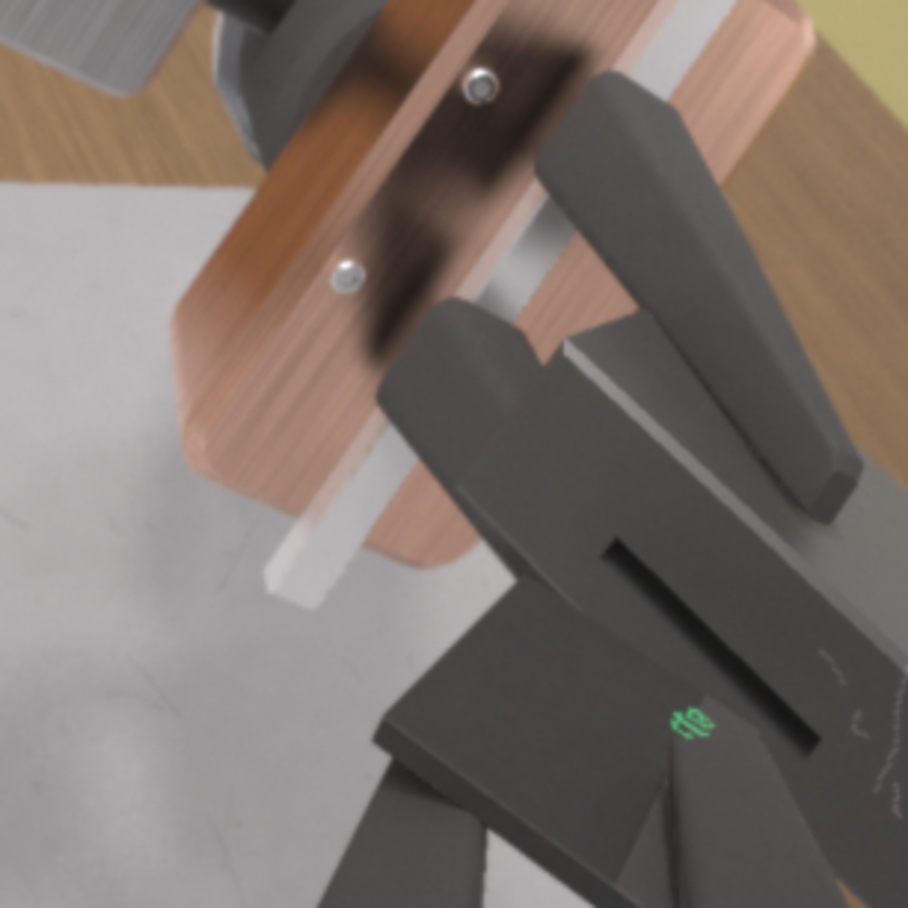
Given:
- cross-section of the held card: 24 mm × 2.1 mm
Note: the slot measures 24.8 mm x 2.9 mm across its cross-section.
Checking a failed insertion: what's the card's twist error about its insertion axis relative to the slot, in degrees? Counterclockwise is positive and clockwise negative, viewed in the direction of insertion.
11.5°

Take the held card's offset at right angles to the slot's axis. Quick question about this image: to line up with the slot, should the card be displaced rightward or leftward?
It should be displaced rightward.

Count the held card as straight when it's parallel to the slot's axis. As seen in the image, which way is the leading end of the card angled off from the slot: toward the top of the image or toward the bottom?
top

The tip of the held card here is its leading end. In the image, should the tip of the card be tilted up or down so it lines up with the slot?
down

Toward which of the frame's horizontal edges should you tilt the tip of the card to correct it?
Toward the bottom edge

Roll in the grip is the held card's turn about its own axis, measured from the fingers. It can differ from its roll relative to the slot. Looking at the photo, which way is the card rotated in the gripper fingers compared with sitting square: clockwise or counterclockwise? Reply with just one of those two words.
clockwise

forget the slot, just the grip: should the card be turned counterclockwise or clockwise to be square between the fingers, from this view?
counterclockwise

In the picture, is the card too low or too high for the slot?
It's too high in the picture.

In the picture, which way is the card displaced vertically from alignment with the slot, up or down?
Up

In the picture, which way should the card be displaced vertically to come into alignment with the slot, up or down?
Down

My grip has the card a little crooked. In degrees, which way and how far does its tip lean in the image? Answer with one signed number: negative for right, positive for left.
2.4°

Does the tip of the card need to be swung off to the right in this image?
Yes.

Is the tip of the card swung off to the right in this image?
No.
